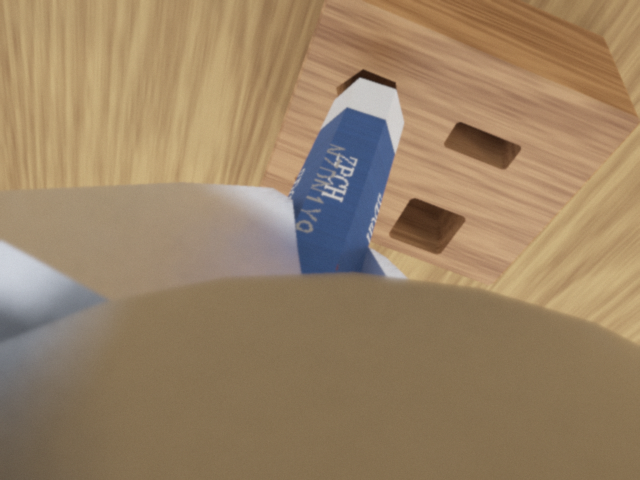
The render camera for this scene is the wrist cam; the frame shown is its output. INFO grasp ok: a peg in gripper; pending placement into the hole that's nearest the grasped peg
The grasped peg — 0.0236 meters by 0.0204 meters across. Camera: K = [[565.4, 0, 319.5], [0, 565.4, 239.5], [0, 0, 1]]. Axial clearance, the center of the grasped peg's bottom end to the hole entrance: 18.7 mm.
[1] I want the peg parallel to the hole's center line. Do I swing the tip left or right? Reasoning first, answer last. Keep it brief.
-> Tip at [369, 111]
50 mm back along its center line: [332, 207]
If it were straight, that would be at [349, 213]
The difference has a component of 17.7 px left
At about 3.86 px/mm, that's 17.7 / 3.86 = 4.6 mm
Its tail end leans asin(4.6 / 50) = 5° that way, so its tip points right
=> left
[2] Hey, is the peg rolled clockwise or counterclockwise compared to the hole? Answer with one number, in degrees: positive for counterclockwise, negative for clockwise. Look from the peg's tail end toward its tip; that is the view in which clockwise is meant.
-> 7
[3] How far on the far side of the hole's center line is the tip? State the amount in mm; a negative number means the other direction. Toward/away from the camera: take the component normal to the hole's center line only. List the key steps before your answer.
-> Tip at [369, 111], hole at [367, 100]
Gap along the axis ≈ 18.7 mm
Pushed straight in, it lands at [375, 82]
Its miss has a component of 18.9 px closer to the camera
Scale that way ≈ 2.58 px/mm
Offset = 18.9 / 2.58 = 7.3 mm
=> -7.3
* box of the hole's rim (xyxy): [336, 70, 398, 128]
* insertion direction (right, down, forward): [0.17, -0.69, 0.70]
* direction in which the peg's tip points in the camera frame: [0.25, -0.66, 0.71]
